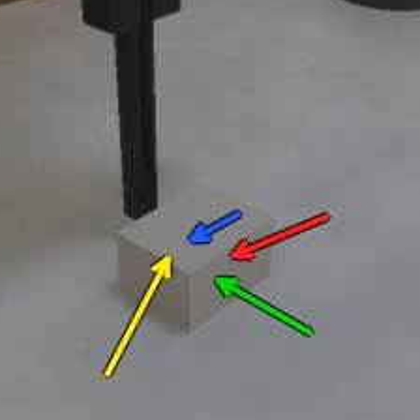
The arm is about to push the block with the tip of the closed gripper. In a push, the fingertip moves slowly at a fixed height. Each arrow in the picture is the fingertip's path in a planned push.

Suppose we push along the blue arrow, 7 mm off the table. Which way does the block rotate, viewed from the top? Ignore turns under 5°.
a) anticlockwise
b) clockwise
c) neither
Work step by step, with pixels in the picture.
The push goes from (238, 214) to (192, 239).
In the picture, it goes mostly left.
The center of mass is at (196, 254). Projected to the push's height, it's at (196, 268).
The push's line passes above the center of mass.
Pushing left, above the center of mass, turns it counterclockwise.
Answer: a
